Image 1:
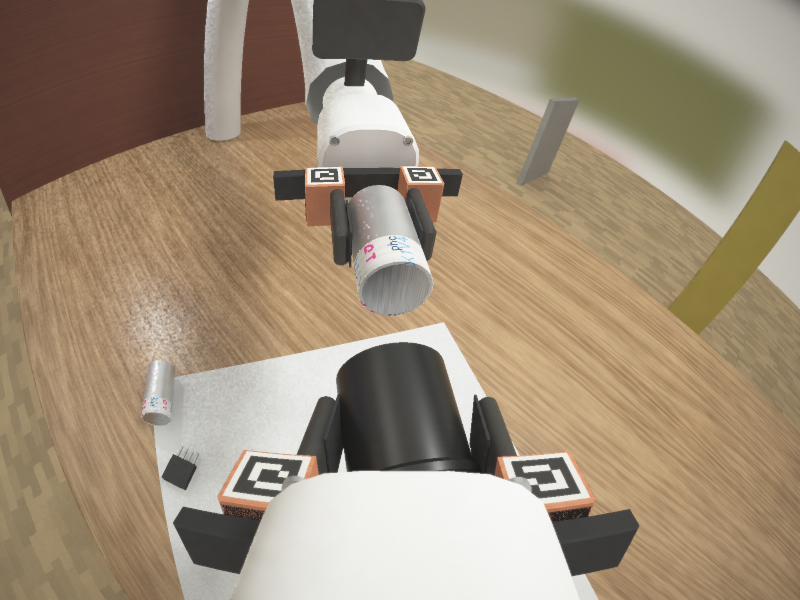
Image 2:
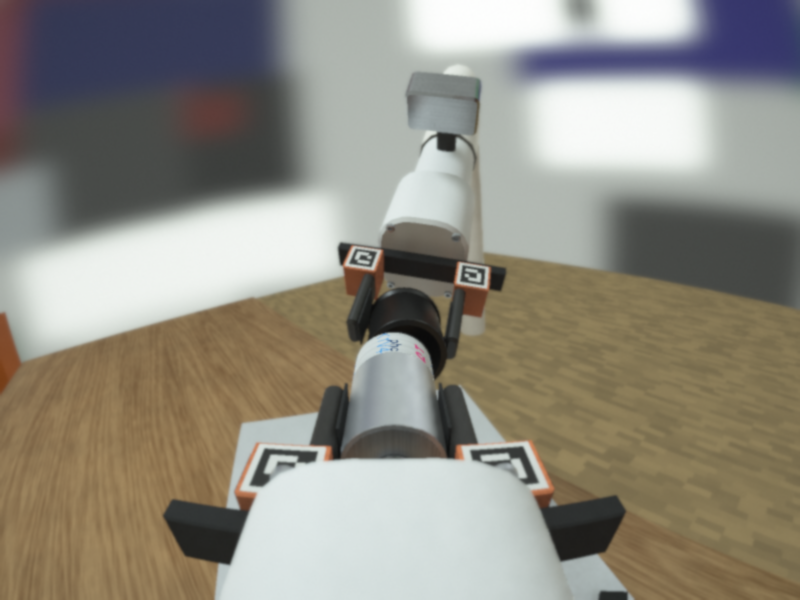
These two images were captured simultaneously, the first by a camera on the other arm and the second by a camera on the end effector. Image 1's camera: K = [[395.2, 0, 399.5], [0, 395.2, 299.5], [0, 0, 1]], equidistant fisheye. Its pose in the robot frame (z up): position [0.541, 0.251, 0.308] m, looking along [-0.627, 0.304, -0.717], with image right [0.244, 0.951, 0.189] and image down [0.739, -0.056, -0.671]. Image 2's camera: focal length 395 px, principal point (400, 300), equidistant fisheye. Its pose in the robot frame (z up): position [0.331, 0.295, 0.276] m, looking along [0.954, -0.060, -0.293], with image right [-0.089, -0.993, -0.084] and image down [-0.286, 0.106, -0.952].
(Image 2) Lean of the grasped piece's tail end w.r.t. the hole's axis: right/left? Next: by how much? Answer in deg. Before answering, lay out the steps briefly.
Tip at (393, 366)
30 mm back along its center line: (393, 418)
If it were straight, that would be at (394, 416)
The difference has a component of 0.5 px left
At about 3.57 px/mm, that's 0.5 / 3.57 = 0.1 mm
Its tail end leans asin(0.1 / 30) = 0° that way
=> 0°

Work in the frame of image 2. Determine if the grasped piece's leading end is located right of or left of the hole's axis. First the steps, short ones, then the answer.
Tip at (393, 366), hole at (406, 356)
Gap along the axis ≈ 26.8 mm
Pushed straight in, it lands at (393, 335)
Its miss has a component of 12.6 px left
Scale that way ≈ 2.42 px/mm
Offset = 12.6 / 2.42 = 5.2 mm
=> left

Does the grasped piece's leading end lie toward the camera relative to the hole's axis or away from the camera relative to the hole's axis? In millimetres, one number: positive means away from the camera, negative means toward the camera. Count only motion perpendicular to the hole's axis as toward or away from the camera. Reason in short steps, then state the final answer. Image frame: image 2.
Image 2: tip at (393, 366), hole at (406, 356)
Image 1: tip at (396, 290), hole at (390, 374)
Let g be the gap along the axis, d the offset away from image 2's camera, and s the offset to the right in image 2
s ≈ -5.2 mm
In image 2 it looks 3.0 mm out along the axis: 0.45 g + 0.89 d + 0.03 s = 3.0
In image 1 it looks 27.4 mm out along the axis: 0.85 g - 0.51 d + 0.12 s = 27.4
Solving: g = 26.9 mm, d = -10.1 mm
=> -10.1

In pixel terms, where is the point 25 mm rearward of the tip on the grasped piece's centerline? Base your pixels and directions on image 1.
(385, 245)

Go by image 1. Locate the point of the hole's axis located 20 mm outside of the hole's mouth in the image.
(380, 326)

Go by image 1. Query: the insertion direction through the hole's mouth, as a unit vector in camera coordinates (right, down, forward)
[0.18, 0.72, -0.67]

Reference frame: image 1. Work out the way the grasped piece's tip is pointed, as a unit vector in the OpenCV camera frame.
[0.18, 0.71, -0.68]

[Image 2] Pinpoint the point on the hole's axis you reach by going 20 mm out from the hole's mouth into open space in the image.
(408, 381)

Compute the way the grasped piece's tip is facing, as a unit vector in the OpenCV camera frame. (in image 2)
[-0.02, -0.34, 0.94]

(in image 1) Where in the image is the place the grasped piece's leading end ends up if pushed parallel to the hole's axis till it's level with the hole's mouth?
(412, 354)

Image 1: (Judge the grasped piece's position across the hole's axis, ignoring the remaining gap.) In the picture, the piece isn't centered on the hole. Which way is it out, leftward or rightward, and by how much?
Rightward, 7.7 mm

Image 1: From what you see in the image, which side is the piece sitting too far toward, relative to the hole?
The right
